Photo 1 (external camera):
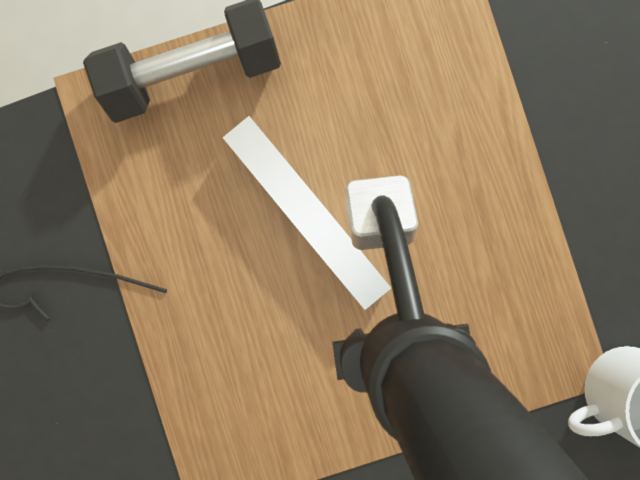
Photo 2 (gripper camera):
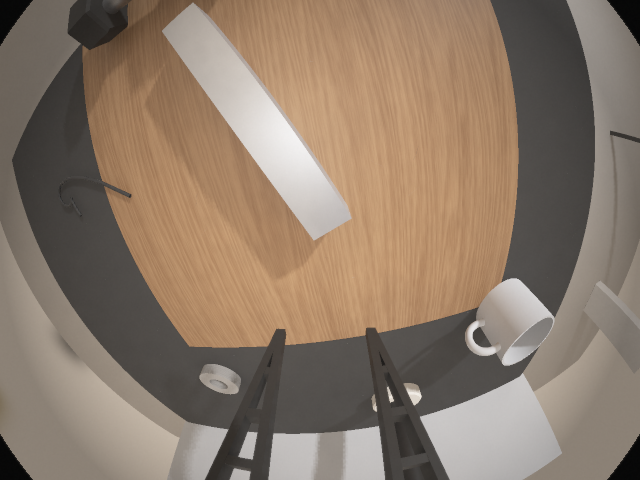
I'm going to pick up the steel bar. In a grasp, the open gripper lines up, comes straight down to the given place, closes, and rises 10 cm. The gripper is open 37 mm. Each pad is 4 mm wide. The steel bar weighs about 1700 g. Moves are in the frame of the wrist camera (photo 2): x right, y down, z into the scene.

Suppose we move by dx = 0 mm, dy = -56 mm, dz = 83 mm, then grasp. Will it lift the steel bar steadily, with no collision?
No.
